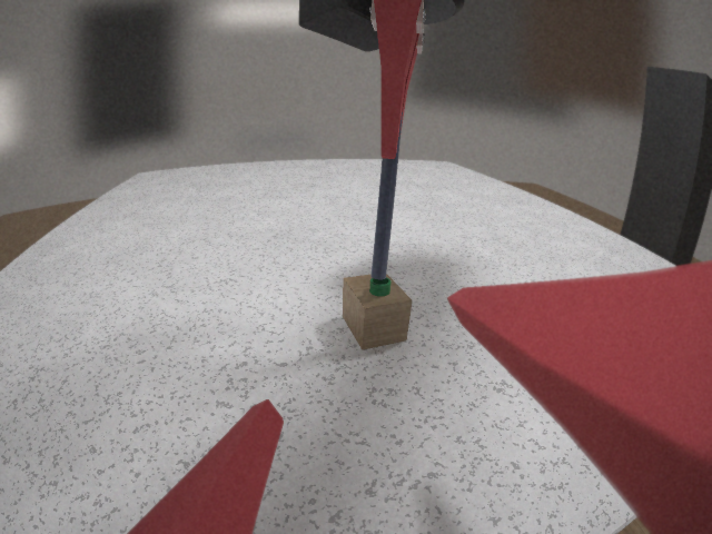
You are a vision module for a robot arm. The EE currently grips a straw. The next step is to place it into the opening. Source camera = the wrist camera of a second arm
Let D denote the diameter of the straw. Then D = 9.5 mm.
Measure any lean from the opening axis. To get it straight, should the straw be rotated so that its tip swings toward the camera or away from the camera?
Away from the camera
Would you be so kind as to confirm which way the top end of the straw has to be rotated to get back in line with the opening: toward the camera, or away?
Toward
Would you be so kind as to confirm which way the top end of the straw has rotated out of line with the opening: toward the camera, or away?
Away
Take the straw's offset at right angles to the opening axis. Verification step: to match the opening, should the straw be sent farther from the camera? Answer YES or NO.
YES
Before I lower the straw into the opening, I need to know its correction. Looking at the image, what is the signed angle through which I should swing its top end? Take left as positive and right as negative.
2°
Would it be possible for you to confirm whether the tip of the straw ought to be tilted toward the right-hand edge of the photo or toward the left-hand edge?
It ought to be tilted toward the right-hand edge.
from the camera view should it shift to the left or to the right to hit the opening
to the right
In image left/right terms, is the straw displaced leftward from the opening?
Yes
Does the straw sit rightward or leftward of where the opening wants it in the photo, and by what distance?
Leftward, 2 mm
